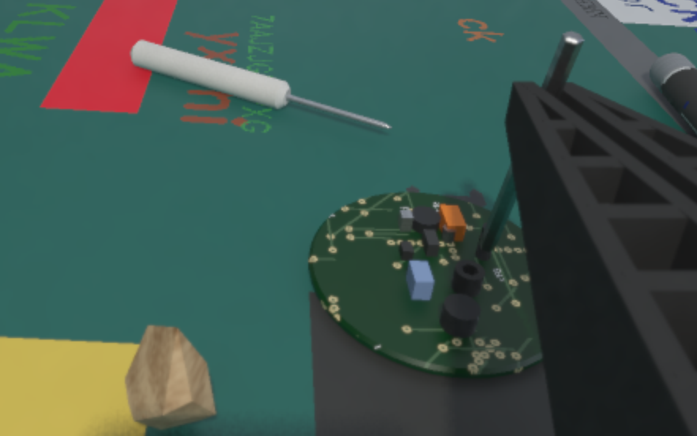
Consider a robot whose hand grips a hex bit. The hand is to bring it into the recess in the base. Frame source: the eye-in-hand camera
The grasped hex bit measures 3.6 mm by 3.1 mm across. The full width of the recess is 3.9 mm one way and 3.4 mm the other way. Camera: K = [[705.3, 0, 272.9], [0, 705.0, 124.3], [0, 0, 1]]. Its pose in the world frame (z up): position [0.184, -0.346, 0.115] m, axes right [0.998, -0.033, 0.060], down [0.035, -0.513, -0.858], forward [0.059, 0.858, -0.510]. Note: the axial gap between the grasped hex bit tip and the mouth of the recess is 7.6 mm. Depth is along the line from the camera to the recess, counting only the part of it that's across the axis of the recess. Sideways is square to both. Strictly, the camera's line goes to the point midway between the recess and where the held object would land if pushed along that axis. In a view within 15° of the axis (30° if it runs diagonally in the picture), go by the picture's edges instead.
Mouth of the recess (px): (470, 269)
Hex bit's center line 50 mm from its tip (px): (563, 61)
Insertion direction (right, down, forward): [-0.06, 0.86, 0.51]
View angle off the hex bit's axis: 44 deg
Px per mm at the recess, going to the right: 4.6
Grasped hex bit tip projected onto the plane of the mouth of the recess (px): (479, 272)
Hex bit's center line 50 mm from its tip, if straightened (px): (544, 37)
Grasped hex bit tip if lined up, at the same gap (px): (477, 244)
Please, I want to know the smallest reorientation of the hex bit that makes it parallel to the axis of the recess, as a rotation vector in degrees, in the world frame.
[-10, 0, 0]
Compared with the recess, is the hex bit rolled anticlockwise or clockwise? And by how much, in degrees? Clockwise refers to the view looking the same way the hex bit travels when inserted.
Hard to tell from this view: probably between 24 deg clockwise and 12 deg anticlockwise. A closer look or another angle would help.
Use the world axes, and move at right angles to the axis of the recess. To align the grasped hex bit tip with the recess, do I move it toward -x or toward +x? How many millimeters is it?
-x, 2 mm
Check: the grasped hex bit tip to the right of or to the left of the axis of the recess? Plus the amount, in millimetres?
Right, 2 mm
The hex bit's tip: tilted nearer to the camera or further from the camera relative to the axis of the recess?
Further
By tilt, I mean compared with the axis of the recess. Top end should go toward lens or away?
away
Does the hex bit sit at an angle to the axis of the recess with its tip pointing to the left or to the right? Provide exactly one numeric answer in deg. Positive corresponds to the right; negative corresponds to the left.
-5
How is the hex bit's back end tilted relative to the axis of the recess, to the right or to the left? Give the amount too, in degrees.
Right, 5 deg
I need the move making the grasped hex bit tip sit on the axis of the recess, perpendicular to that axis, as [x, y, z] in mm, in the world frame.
[-1.9, 0.9, 0.0]
